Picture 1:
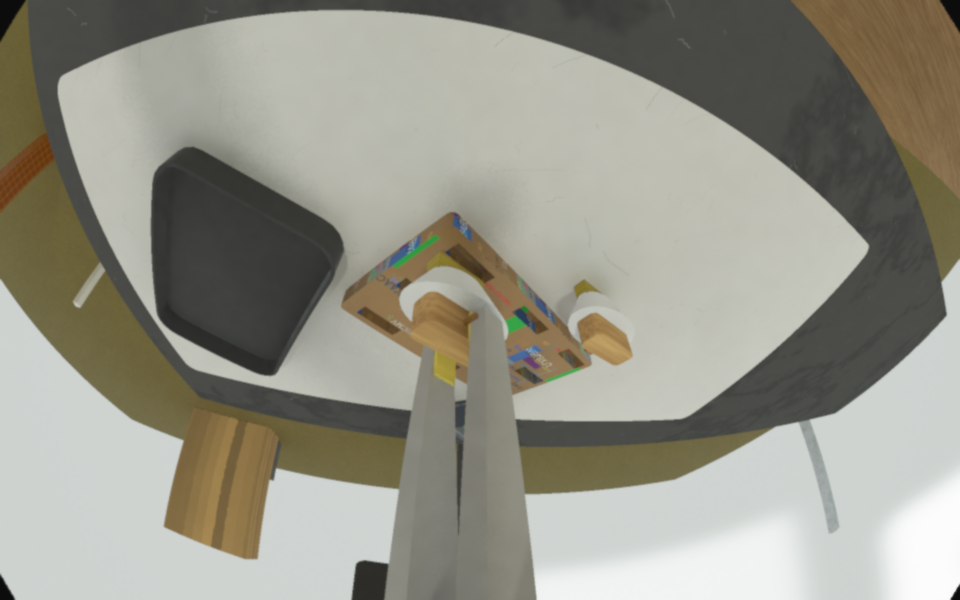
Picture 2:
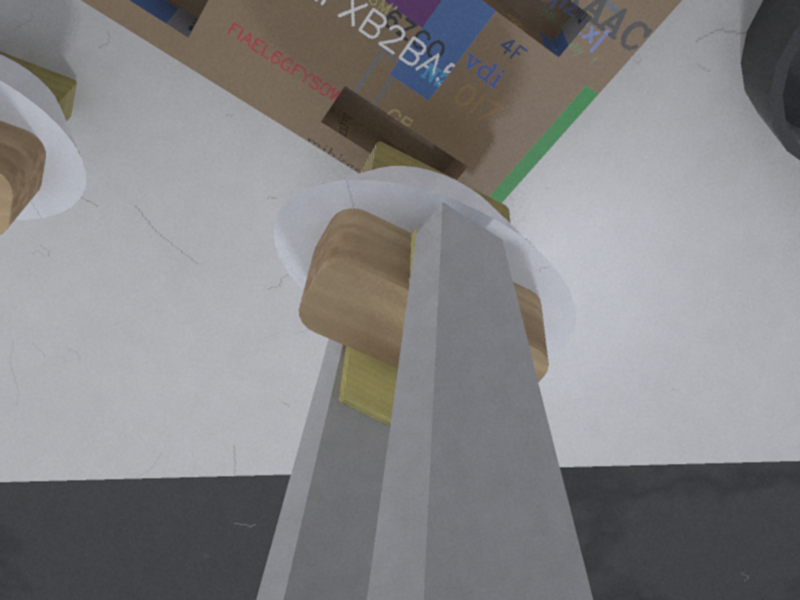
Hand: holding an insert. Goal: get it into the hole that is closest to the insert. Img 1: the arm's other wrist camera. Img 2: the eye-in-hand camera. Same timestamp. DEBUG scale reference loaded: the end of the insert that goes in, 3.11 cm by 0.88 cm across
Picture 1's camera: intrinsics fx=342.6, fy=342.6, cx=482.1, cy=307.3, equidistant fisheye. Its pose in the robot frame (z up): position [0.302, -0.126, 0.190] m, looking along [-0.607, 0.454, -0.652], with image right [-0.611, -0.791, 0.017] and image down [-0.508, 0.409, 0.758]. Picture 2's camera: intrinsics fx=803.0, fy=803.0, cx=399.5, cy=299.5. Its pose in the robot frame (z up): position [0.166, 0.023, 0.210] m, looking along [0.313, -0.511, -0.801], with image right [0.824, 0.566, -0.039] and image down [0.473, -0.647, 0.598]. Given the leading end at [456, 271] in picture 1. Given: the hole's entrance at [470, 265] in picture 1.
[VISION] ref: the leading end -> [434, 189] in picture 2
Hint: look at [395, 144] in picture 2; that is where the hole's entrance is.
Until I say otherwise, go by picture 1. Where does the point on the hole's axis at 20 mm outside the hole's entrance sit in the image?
[470, 291]
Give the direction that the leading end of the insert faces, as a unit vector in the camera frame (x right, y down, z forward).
[-0.05, -0.74, 0.67]
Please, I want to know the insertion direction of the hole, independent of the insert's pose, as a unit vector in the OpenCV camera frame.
[-0.02, -0.76, 0.65]
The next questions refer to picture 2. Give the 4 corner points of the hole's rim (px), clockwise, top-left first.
[345, 85], [468, 166], [441, 198], [320, 121]
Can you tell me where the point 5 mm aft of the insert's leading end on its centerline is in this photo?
[433, 201]
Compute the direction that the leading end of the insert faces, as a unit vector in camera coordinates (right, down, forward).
[0.06, -0.62, 0.78]
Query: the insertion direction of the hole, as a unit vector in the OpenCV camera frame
[0.04, -0.60, 0.80]
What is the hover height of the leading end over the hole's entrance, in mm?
11.9 mm
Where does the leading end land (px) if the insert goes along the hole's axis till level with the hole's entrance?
[434, 162]
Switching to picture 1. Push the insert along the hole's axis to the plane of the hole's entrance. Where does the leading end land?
[457, 256]
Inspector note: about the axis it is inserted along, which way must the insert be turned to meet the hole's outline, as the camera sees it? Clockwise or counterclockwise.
clockwise
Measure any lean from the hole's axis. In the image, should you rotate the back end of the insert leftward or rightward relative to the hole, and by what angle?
Leftward, 2°
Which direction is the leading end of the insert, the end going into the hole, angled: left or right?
left
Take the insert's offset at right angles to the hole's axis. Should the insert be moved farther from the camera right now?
Yes
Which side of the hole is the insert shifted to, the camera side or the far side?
The camera side, 6.2 mm.
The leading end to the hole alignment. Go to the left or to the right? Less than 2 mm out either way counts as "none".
Right
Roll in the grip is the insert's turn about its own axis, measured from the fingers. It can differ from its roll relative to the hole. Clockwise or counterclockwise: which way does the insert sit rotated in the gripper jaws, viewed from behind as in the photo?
Counterclockwise
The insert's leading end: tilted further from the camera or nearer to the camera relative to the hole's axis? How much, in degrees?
Further, 1 degree
